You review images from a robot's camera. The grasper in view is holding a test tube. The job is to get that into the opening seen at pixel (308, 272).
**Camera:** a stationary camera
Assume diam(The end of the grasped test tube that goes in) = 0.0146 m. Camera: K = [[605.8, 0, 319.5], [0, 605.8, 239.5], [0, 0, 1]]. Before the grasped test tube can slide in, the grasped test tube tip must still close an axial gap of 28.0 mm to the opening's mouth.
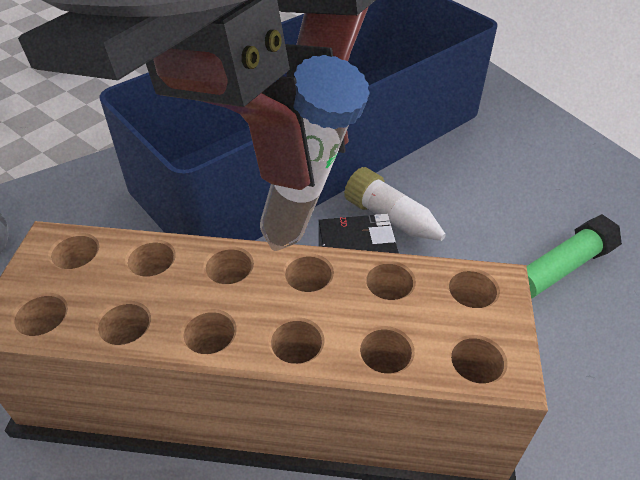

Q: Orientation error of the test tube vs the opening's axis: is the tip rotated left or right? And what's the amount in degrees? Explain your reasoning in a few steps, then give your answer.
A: Tip at (275, 246)
50 mm back along its center line: (306, 157)
If it were straight, that would be at (266, 125)
The difference has a component of 38.8 px right
At about 3.61 px/mm, that's 38.8 / 3.61 = 10.7 mm
Its top leans asin(10.7 / 50) = 12° that way, so its tip points left
Final answer: left, 12°
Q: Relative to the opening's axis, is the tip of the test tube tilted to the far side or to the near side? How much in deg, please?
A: far side, 14°
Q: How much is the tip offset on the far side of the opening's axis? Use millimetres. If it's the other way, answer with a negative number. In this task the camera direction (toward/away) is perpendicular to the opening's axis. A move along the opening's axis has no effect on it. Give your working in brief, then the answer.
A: Tip at (275, 246), opening at (308, 272)
Gap along the axis ≈ 28.0 mm
Pushed straight in, it lands at (279, 296)
Its miss has a component of 23.1 px to the near side
Scale that way ≈ 2.03 px/mm
Offset = 23.1 / 2.03 = 11.4 mm
Final answer: -11.4
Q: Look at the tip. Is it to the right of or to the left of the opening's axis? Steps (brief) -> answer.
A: Tip at (275, 246), opening at (308, 272)
Gap along the axis ≈ 28.0 mm
Pushed straight in, it lands at (279, 296)
Its miss has a component of 30.0 px left
Scale that way ≈ 2.62 px/mm
Offset = 30.0 / 2.62 = 11.5 mm
Final answer: left
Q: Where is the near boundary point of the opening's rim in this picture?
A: (309, 290)
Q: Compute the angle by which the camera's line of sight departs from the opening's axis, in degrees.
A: 40°
